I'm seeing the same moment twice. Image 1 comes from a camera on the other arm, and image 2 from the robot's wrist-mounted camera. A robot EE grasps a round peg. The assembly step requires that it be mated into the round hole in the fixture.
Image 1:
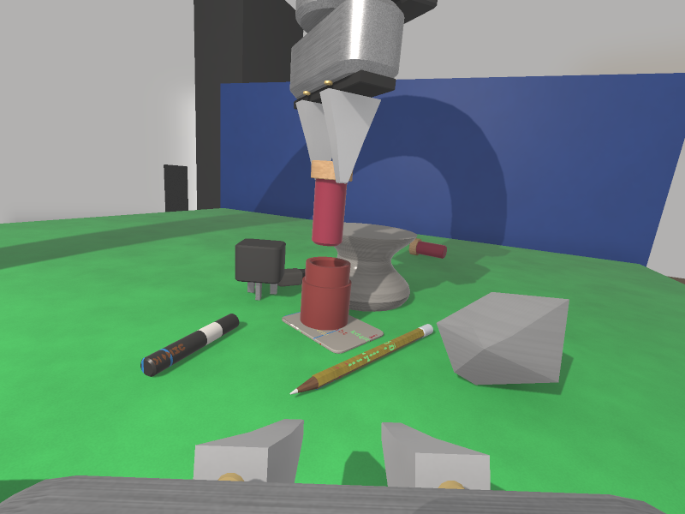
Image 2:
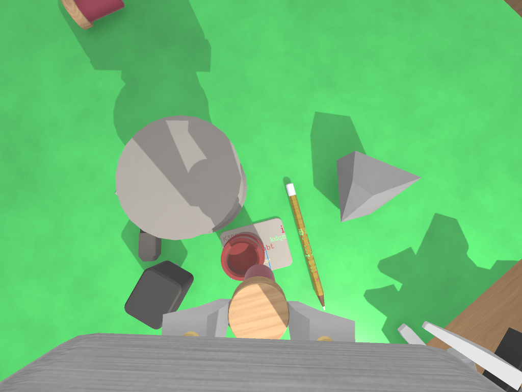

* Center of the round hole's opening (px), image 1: [328, 262]
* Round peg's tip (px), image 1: [326, 243]
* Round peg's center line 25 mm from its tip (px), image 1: [329, 208]
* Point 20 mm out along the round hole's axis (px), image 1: [330, 237]
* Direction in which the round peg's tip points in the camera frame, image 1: [-0.08, 0.97, 0.23]
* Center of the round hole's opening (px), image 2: [241, 259]
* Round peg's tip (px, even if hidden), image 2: [259, 278]
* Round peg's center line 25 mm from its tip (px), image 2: [259, 290]
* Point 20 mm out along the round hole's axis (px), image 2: [239, 264]
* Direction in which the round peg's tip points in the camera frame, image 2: [0.01, 0.09, 1.00]
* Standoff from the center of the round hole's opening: 18 mm
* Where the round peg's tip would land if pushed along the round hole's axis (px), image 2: [259, 272]
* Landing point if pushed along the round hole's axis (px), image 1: [324, 267]
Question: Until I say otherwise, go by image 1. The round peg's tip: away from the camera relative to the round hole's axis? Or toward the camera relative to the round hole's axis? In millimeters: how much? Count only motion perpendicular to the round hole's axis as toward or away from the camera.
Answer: 18 mm toward
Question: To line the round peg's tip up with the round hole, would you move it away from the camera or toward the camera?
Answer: Away
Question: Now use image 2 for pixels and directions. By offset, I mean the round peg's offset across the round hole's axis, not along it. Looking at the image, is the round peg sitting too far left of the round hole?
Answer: No
